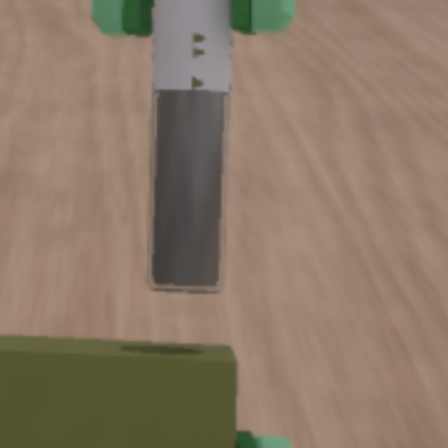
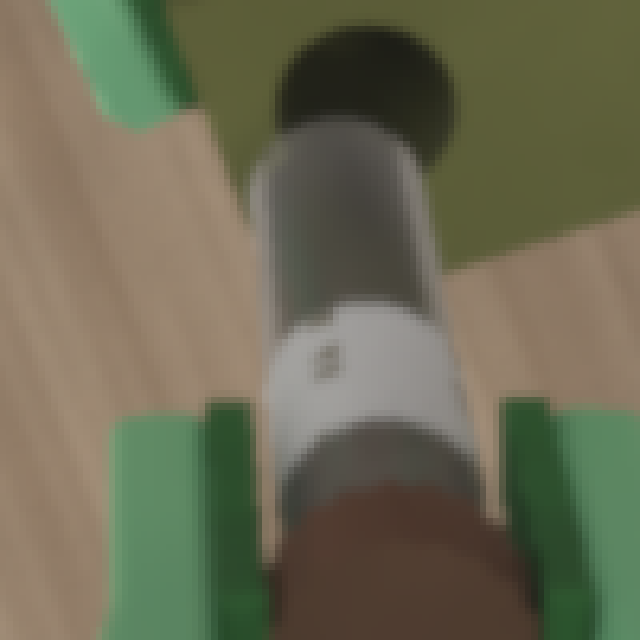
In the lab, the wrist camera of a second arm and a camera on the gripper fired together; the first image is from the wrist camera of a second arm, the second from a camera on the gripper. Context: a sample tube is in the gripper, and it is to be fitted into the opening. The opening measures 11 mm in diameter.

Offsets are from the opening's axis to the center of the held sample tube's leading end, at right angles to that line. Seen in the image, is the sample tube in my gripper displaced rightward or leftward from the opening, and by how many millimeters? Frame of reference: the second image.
Leftward, 2.5 mm
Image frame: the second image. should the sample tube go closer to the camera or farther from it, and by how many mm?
closer to the camera, 1.6 mm
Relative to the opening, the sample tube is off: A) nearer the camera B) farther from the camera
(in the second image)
B
